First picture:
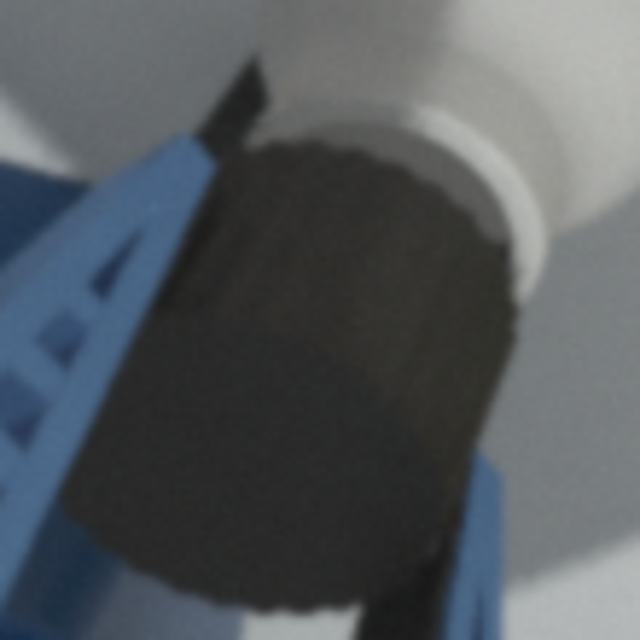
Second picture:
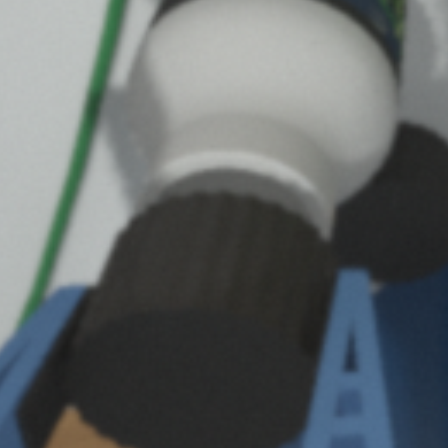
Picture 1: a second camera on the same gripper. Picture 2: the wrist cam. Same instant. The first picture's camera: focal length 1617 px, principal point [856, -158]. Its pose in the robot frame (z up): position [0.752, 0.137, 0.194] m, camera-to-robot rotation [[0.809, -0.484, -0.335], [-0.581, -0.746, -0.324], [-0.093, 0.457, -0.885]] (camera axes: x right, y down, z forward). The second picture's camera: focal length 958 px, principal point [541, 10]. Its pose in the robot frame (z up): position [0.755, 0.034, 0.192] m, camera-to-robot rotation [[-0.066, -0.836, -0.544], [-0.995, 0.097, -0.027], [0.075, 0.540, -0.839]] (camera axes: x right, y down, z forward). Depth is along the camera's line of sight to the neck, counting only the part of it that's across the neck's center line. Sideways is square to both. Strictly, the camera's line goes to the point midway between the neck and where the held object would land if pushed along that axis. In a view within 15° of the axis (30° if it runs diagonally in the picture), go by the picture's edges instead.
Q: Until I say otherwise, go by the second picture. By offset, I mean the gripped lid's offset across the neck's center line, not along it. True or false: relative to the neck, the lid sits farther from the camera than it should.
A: True

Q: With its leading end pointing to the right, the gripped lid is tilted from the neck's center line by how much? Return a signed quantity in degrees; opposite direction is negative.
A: 0

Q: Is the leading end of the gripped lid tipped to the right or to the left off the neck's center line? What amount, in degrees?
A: 0°

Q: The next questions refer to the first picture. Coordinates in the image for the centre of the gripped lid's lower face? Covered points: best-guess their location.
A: [335, 289]

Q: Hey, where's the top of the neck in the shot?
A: [384, 227]

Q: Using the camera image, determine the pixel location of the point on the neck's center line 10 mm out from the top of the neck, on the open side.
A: [347, 297]

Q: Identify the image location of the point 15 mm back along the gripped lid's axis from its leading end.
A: [271, 409]

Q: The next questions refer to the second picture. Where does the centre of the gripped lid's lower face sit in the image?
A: [226, 272]

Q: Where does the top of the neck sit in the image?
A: [233, 226]

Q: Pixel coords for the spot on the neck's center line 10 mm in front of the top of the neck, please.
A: [221, 272]

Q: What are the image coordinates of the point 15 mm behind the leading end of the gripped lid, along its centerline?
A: [206, 350]

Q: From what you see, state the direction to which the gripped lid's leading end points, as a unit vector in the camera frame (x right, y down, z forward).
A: [-0.08, -0.54, 0.84]

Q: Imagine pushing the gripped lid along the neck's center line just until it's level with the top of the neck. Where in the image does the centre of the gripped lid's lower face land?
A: [235, 237]

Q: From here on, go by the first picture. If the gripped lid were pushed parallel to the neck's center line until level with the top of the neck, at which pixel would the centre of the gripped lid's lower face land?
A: [364, 236]

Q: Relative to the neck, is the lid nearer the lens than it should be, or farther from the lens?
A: Farther

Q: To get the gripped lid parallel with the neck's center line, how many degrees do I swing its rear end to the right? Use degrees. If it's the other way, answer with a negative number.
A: 0

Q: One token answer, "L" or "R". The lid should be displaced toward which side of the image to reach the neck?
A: R

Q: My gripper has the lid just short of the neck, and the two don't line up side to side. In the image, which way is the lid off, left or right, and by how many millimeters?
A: Left, 1 mm
